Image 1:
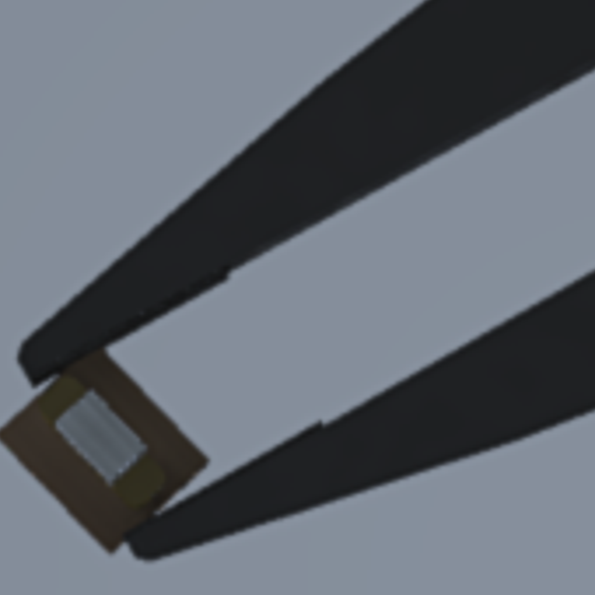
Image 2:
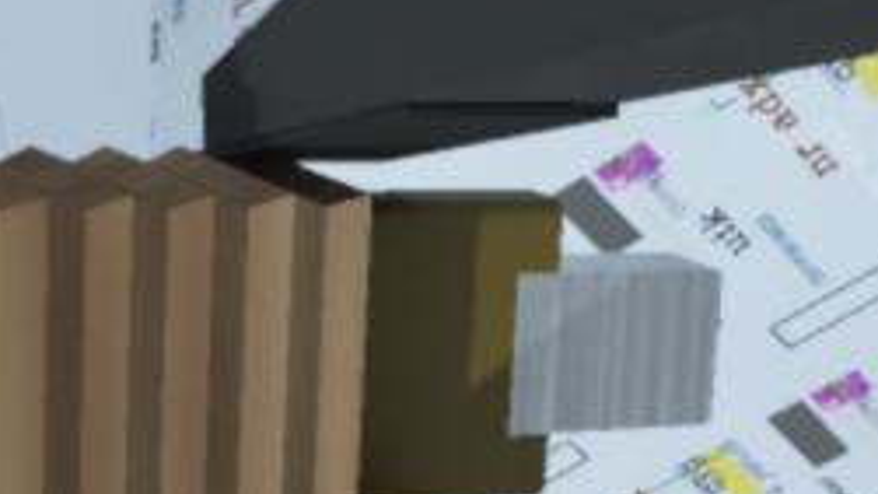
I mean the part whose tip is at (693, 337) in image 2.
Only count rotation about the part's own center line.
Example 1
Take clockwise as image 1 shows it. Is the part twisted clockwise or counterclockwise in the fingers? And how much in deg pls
13.0° counterclockwise
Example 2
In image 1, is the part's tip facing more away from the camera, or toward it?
toward
